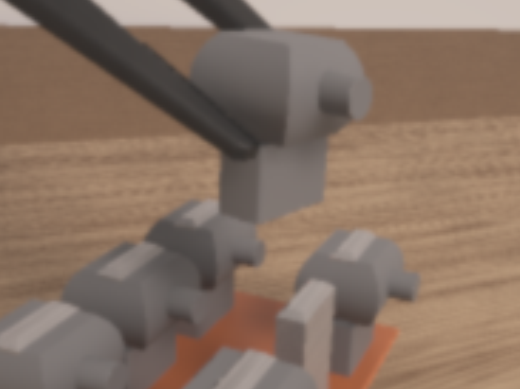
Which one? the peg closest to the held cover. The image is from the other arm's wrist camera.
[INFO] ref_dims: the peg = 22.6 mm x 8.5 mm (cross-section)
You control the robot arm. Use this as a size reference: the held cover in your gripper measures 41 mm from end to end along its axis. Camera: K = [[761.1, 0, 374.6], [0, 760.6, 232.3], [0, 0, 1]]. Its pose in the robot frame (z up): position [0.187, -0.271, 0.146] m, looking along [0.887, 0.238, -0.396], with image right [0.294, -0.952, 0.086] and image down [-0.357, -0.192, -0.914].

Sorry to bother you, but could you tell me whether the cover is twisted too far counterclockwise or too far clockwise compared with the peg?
Clockwise

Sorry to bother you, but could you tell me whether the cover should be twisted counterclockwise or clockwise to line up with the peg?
Counterclockwise

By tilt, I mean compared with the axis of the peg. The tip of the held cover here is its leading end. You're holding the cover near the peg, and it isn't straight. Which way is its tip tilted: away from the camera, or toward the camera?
toward

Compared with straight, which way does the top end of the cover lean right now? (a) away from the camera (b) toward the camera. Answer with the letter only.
a

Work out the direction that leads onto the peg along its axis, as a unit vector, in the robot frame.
[0.00, 0.00, -1.00]

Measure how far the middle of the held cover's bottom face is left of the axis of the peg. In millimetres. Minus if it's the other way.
9.9

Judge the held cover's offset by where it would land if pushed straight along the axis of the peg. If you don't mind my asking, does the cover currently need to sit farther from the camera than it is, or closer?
farther

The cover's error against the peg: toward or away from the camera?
Toward

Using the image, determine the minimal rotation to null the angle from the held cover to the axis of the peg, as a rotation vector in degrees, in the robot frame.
[0, -3, 0]

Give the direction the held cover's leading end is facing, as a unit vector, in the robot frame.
[-0.06, 0.00, -1.00]

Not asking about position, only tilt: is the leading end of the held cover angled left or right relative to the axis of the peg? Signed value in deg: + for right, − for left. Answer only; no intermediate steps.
-1

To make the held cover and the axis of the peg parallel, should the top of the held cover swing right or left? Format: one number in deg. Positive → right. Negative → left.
-1

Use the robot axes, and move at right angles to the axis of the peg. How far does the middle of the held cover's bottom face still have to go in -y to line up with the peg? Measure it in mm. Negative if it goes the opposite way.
5.3
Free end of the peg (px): (307, 294)
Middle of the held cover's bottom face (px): (273, 206)
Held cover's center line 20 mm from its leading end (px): (277, 127)
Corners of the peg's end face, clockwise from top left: (311, 279), (326, 282), (302, 311), (286, 307)
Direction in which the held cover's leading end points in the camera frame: [-0.10, 0.93, 0.34]
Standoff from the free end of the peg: 29.8 mm
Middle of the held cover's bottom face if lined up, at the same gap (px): (312, 193)
